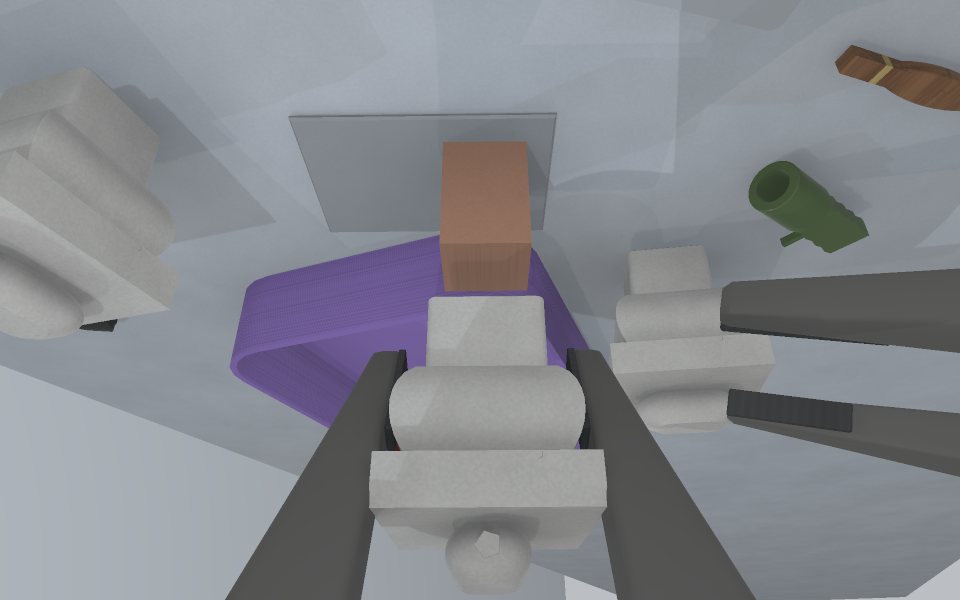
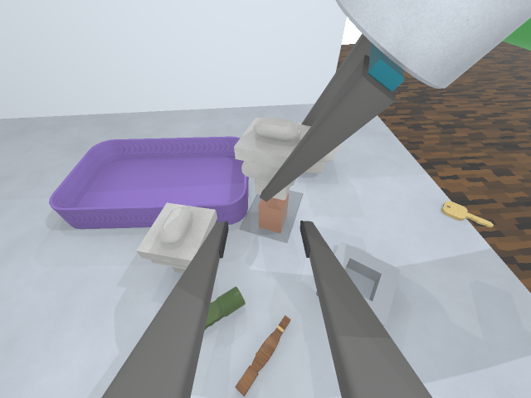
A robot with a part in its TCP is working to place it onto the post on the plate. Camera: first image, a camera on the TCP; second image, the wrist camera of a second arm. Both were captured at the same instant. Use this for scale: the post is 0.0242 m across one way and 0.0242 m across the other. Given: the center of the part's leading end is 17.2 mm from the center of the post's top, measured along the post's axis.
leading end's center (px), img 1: (486, 322)
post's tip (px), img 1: (485, 268)
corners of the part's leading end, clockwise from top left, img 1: (427, 296), (544, 294), (536, 346), (436, 347)
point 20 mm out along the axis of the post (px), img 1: (486, 332)
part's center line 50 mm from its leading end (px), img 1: (488, 519)
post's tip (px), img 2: (273, 199)
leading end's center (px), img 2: (274, 186)
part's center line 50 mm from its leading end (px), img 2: (276, 139)
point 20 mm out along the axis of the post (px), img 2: (274, 184)
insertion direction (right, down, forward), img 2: [0.02, 0.68, 0.74]
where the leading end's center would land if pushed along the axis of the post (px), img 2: (273, 199)
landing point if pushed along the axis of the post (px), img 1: (485, 268)
